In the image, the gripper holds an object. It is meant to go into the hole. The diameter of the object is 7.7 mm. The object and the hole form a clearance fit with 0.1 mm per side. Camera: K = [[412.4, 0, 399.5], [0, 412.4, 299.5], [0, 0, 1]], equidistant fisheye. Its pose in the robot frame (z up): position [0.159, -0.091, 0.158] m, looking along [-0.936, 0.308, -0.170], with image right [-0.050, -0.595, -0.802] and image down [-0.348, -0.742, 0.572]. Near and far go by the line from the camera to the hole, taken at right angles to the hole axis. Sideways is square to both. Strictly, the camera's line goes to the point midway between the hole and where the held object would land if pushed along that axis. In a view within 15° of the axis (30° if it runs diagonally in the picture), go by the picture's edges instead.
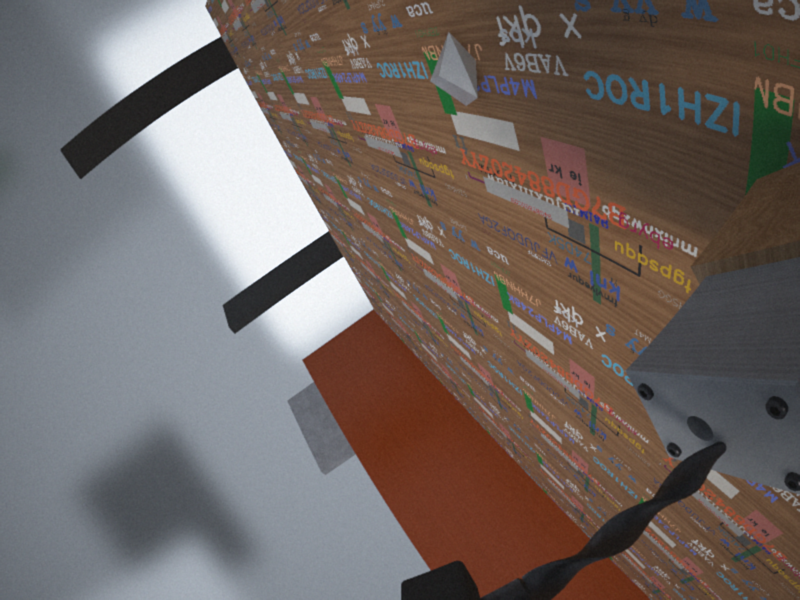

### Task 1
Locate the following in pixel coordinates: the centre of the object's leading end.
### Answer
[718, 449]
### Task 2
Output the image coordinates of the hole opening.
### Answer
[699, 428]
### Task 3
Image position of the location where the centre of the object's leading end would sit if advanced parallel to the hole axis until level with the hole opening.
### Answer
[720, 445]
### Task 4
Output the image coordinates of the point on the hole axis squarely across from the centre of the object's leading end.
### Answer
[697, 431]
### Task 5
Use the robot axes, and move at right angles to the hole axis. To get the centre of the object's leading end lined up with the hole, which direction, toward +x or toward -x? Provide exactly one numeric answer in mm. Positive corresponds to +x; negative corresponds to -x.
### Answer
-3
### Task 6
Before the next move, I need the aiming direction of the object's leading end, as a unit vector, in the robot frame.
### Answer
[0.04, -0.15, -0.99]
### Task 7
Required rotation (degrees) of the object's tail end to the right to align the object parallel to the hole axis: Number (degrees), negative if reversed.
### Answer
8.7
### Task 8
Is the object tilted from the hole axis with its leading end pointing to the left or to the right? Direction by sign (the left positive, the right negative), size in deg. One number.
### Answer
-8.7
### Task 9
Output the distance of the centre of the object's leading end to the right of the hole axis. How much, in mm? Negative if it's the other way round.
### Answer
7
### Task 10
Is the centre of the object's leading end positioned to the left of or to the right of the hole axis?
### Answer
right
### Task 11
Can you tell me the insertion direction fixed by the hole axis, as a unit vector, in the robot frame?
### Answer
[0.00, 0.00, -1.00]
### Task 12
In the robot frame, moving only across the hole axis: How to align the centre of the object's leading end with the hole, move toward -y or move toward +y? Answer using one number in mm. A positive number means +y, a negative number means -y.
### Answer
6
